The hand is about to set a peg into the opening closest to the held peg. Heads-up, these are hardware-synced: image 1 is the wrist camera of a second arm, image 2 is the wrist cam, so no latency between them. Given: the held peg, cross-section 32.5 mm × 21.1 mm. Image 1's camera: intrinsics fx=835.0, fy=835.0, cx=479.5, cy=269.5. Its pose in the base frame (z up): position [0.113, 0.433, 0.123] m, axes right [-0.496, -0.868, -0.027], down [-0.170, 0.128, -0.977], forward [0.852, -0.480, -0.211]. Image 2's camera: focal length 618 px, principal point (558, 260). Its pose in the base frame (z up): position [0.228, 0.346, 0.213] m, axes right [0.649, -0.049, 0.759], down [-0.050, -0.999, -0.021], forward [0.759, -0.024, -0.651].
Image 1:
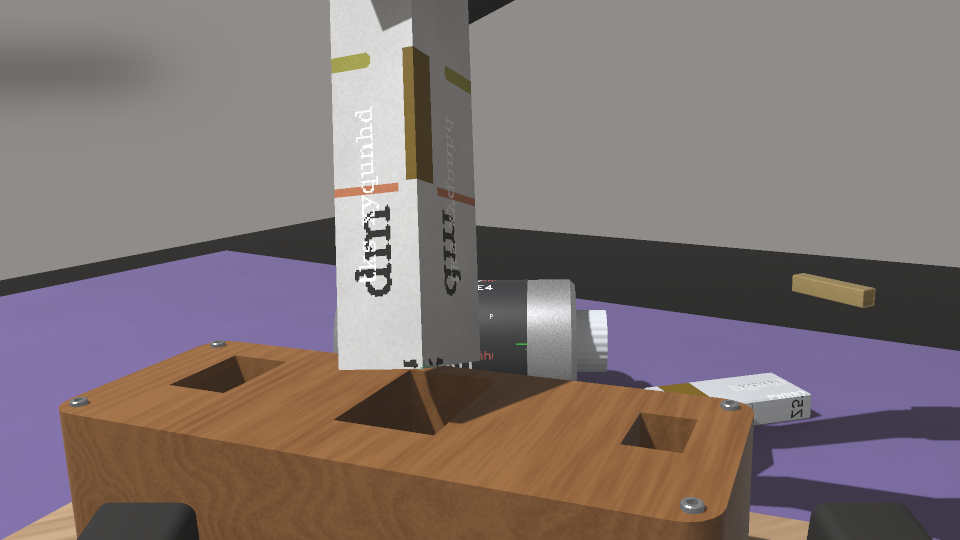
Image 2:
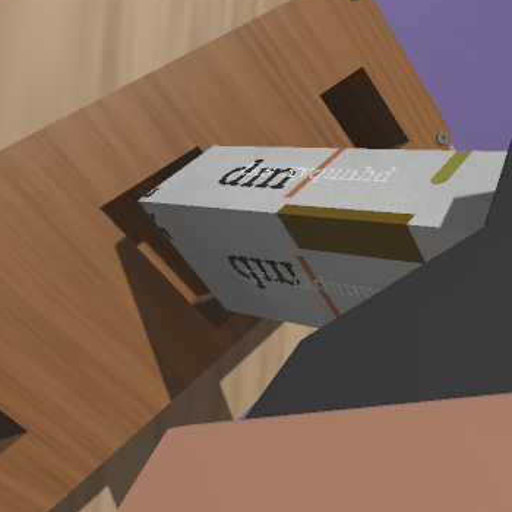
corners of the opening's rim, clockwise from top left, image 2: (99, 207), (197, 145), (294, 263), (216, 329)
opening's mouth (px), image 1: (420, 398)
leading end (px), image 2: (220, 229)
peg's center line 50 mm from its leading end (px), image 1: (407, 157)
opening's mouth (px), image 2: (207, 238)
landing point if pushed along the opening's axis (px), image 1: (415, 400)
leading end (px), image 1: (413, 365)
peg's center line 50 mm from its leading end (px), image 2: (384, 248)
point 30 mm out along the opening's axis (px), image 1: (415, 278)
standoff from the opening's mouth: 9 mm
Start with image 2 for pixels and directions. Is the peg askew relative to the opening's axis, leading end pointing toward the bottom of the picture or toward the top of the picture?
up
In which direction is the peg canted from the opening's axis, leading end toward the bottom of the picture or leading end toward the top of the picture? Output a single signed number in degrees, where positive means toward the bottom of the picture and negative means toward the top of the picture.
-9
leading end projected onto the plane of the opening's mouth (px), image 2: (205, 231)
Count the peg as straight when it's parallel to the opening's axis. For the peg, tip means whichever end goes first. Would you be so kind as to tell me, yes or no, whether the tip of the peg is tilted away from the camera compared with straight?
No
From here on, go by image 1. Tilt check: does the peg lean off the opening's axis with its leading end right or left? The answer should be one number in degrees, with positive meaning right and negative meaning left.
-1
